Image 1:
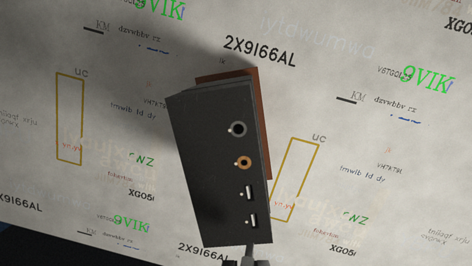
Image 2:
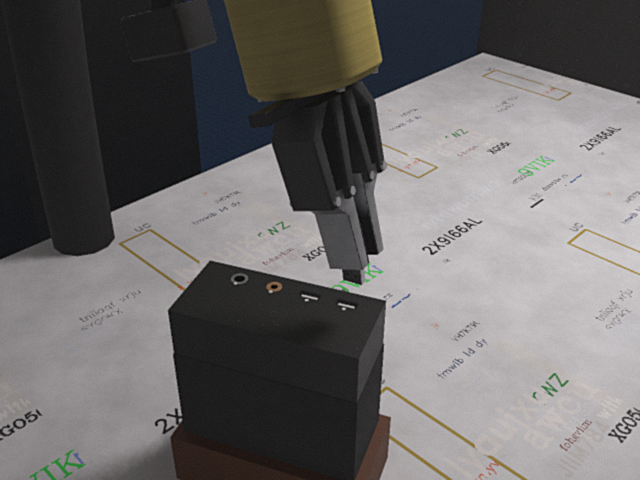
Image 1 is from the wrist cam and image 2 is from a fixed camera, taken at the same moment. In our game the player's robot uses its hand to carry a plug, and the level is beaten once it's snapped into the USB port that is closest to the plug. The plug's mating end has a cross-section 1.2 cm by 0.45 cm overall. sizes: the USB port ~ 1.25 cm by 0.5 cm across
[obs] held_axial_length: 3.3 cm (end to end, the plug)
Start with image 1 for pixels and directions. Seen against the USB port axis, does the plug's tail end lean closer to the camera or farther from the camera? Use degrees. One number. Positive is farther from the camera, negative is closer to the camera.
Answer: -4
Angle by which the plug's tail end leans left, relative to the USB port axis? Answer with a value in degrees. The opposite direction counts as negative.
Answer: 5
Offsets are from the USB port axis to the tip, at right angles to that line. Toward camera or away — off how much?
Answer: 5.3 mm away from the camera.
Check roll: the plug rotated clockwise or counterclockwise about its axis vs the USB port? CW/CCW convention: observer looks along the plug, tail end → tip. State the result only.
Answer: clockwise
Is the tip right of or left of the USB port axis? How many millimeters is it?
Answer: left, 2.4 mm
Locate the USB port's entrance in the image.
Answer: (254, 221)
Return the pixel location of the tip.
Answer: (250, 250)
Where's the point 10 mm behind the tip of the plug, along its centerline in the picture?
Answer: (248, 263)
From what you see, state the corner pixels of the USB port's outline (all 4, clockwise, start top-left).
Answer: (249, 213), (256, 213), (258, 228), (251, 228)
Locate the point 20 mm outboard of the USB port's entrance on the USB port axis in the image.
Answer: (254, 243)
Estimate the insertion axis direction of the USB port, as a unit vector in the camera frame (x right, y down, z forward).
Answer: [0.08, -0.30, 0.95]
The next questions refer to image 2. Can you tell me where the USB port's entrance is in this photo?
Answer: (346, 303)
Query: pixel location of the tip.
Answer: (354, 280)
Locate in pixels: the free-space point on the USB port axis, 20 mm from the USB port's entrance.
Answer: (347, 275)
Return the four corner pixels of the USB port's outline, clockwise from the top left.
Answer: (337, 298), (358, 303), (355, 308), (335, 303)
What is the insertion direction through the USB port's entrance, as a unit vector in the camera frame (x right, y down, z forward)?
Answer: [0.00, 0.83, 0.56]
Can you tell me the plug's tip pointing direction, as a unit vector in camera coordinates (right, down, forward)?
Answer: [0.09, 0.80, 0.59]
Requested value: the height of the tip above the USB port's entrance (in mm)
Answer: 20.1 mm
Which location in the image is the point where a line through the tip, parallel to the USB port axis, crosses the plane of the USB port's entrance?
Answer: (353, 308)
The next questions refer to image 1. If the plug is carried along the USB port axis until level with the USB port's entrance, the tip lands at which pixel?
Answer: (250, 227)
